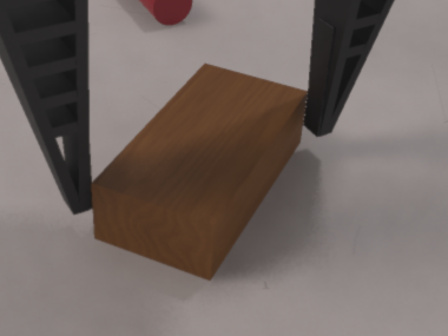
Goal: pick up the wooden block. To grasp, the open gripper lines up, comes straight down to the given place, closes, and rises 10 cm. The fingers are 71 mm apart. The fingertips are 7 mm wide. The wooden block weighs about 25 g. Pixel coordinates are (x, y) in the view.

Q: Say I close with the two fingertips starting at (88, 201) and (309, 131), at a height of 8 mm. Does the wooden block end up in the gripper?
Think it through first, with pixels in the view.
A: Way in: clear.
The fingers overlap it by 10 mm from their tips.
Width at the pads: 59 mm
Once gripped, the pads press on it about 25° from head-on.
Weight: about 25 g
Center of mass: (207, 160), 0 mm horizontally from the middle of where it's gripped
The pads can hold that.
Answer: Yes.
